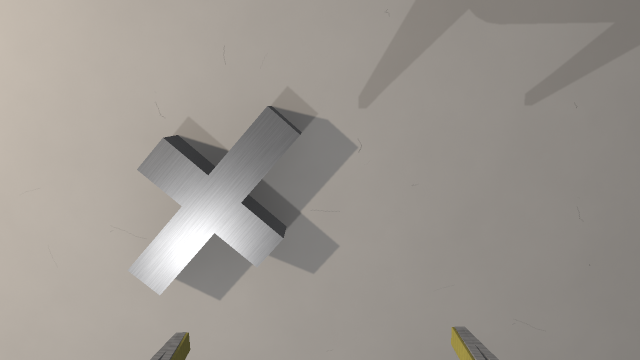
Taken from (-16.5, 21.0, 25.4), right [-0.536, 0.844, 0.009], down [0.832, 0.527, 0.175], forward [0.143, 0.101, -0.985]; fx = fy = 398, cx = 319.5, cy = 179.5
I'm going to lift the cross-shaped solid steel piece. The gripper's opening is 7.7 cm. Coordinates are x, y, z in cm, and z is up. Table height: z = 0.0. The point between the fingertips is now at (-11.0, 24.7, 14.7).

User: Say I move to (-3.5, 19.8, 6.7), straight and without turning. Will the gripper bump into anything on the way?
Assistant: No

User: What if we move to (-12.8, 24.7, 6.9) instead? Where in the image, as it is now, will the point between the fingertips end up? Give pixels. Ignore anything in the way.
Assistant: (339, 217)

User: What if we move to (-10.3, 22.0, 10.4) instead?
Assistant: (253, 257)

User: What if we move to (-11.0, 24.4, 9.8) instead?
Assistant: (315, 269)

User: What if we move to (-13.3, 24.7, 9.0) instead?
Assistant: (348, 220)
